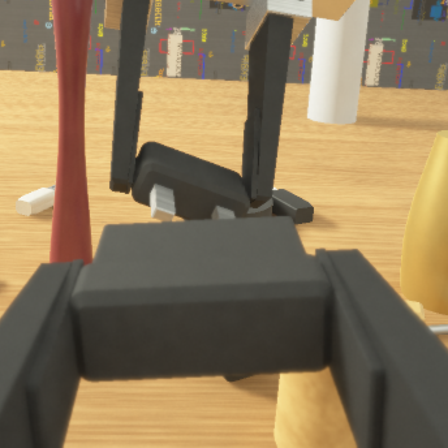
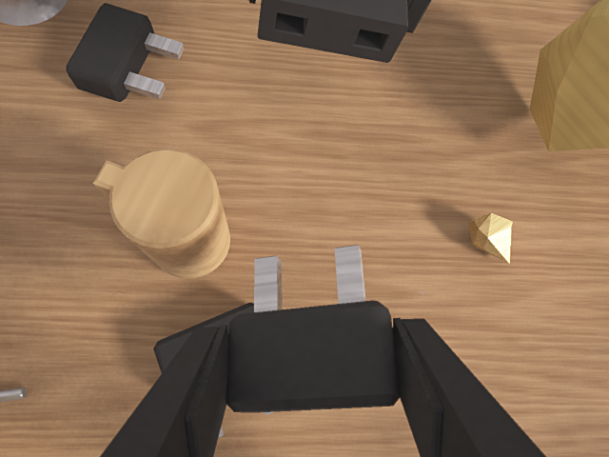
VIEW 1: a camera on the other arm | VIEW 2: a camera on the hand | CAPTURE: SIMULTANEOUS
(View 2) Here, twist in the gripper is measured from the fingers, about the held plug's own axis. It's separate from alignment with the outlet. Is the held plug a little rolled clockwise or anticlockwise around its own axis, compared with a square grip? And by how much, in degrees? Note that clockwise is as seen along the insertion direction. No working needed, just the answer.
14° anticlockwise

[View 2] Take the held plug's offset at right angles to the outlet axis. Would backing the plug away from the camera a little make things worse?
Yes

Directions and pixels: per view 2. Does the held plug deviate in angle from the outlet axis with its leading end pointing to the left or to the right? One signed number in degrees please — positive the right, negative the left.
-5

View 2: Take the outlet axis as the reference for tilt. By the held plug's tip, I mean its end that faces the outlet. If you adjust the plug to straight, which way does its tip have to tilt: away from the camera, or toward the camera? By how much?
Toward the camera, 5 degrees

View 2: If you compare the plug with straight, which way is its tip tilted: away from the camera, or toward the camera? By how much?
Away from the camera, 5 degrees

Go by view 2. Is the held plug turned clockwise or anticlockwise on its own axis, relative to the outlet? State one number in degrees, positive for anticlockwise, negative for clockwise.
+26
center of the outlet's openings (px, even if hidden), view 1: (198, 251)
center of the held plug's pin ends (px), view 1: (196, 227)
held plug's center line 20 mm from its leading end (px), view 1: (191, 196)
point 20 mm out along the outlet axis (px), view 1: (197, 211)
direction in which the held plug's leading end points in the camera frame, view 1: [0.08, 0.38, -0.92]
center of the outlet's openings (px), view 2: (331, 32)
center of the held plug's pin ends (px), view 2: (307, 253)
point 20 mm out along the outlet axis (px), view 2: (328, 95)
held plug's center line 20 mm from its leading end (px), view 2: (310, 328)
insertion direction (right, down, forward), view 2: [0.05, -0.94, 0.33]
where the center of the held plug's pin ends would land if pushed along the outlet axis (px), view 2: (315, 82)
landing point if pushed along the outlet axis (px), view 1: (201, 337)

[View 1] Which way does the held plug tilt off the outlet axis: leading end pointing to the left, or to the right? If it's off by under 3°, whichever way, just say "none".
right
